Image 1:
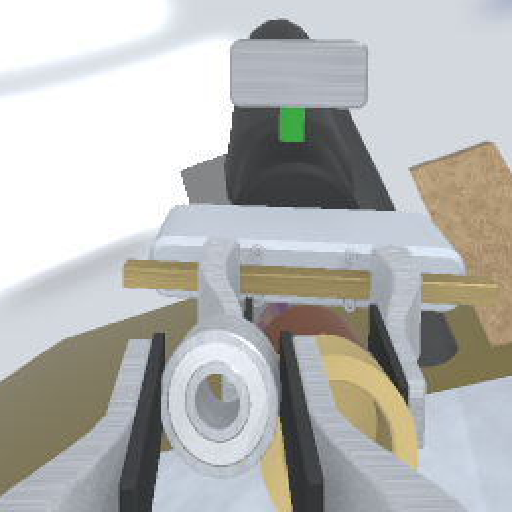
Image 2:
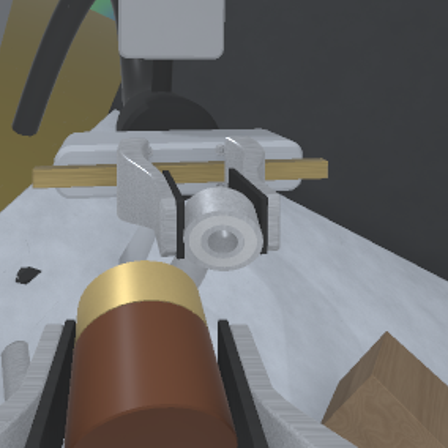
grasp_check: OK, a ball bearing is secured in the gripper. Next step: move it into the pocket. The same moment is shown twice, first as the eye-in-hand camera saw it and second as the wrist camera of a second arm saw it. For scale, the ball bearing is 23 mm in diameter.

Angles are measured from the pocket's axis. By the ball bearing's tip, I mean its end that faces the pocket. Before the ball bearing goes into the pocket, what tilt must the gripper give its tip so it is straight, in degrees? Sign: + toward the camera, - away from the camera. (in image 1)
+5°
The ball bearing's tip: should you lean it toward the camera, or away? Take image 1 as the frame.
toward
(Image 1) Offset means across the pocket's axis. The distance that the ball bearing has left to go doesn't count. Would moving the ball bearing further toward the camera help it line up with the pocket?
No
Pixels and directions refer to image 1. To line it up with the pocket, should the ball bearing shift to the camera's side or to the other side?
the other side
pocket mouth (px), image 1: [338, 447]
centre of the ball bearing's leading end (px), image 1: [226, 376]
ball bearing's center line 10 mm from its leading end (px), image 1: [217, 401]
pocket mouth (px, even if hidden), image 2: [139, 309]
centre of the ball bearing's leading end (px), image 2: [222, 242]
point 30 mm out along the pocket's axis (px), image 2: [133, 229]
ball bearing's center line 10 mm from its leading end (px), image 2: [218, 216]
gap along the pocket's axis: 6 mm
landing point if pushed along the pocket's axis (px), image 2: [229, 258]
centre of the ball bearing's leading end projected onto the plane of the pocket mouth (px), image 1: [226, 362]
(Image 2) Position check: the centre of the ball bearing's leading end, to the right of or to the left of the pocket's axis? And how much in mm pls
right, 27 mm
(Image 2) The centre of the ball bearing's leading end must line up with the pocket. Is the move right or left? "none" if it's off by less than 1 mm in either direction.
left
